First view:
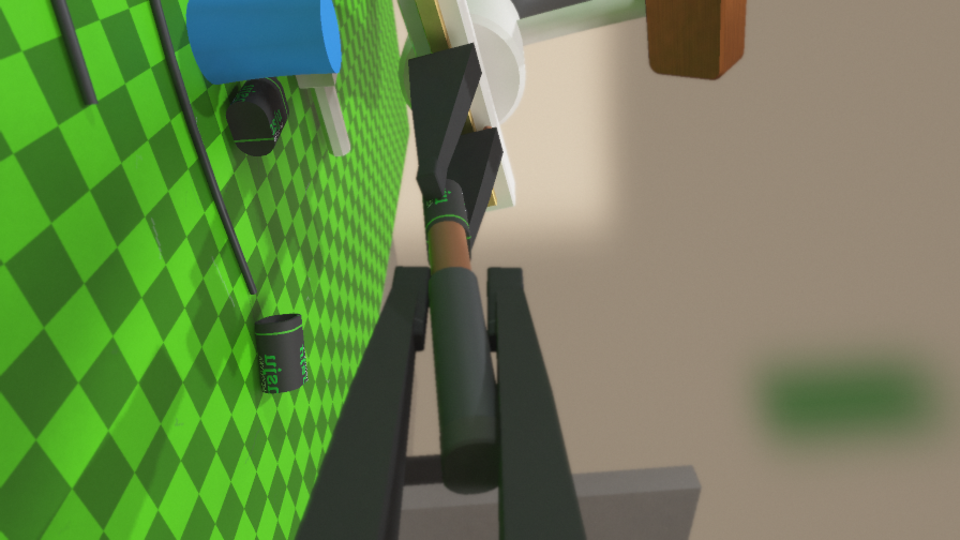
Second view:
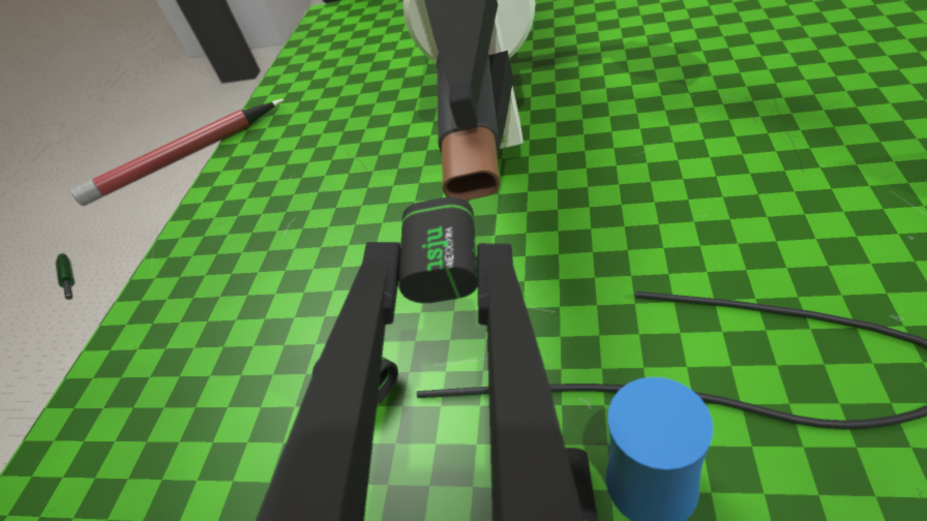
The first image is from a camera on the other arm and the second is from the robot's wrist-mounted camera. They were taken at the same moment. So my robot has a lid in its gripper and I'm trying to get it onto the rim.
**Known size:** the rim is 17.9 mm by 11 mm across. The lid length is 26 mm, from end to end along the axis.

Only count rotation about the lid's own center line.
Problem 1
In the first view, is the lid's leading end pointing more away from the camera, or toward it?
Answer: Toward
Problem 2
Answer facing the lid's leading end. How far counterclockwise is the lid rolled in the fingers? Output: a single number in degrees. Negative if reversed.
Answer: -14
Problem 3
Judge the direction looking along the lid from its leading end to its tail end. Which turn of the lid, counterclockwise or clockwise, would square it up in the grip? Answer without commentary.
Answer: Counterclockwise
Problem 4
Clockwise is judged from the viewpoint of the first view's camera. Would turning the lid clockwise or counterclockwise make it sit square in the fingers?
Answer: Counterclockwise
